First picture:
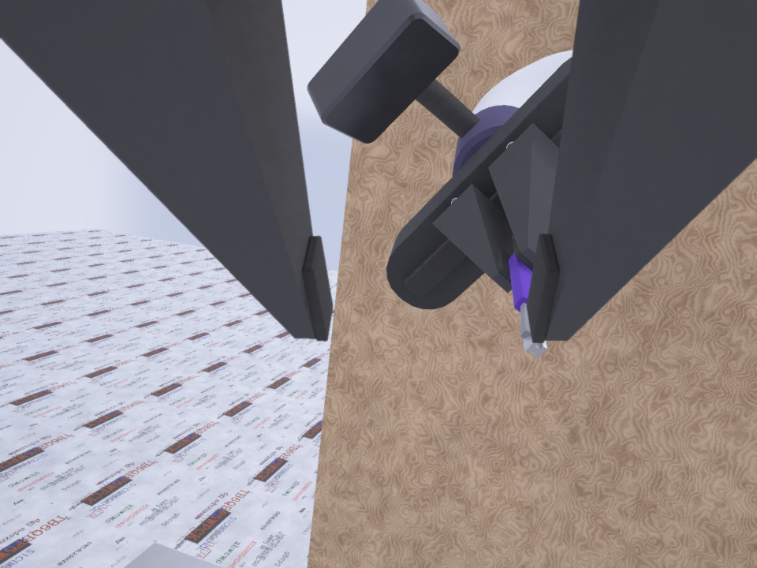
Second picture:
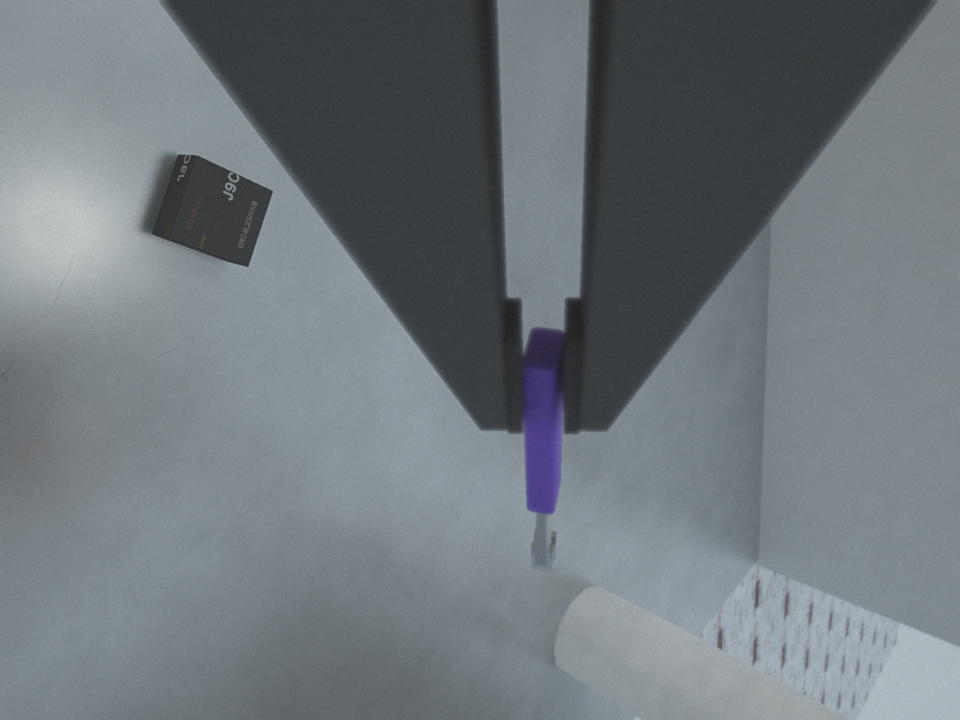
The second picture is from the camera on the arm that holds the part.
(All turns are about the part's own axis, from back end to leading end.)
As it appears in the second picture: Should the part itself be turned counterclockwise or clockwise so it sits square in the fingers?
Counterclockwise

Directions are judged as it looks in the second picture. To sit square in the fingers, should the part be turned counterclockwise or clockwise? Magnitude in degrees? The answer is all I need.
Counterclockwise, 10°

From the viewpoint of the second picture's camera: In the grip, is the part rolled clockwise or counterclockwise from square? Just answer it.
Clockwise

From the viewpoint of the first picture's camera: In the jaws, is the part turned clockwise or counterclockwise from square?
Counterclockwise

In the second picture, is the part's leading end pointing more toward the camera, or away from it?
Away
